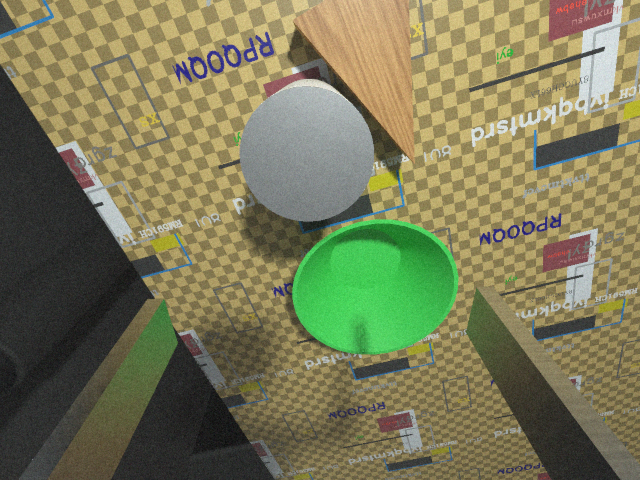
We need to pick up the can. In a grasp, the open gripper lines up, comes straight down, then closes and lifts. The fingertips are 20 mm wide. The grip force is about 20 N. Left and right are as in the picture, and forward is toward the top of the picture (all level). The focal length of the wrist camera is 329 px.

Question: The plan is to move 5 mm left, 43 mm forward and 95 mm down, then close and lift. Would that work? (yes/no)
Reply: yes
